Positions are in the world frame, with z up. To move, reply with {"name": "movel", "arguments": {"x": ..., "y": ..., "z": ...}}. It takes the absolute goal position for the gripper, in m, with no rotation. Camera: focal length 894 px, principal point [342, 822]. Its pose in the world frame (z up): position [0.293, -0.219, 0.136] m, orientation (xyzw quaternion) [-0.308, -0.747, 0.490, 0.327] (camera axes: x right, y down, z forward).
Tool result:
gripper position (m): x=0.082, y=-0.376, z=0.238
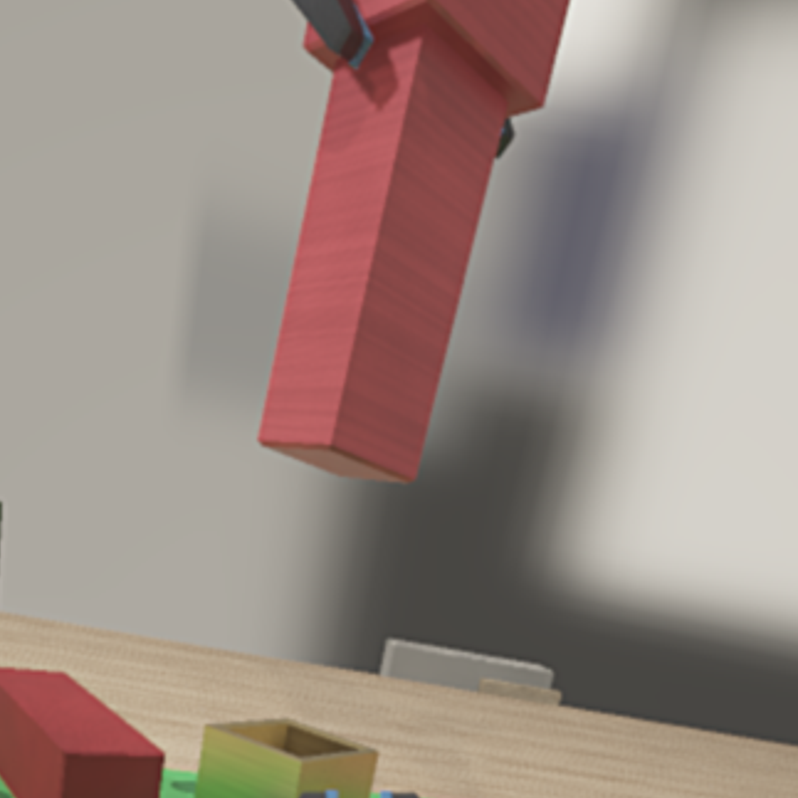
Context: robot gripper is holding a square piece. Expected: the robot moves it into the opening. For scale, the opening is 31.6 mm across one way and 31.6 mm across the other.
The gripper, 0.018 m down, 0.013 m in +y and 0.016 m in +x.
{"name": "movel", "arguments": {"x": 0.098, "y": -0.363, "z": 0.220}}
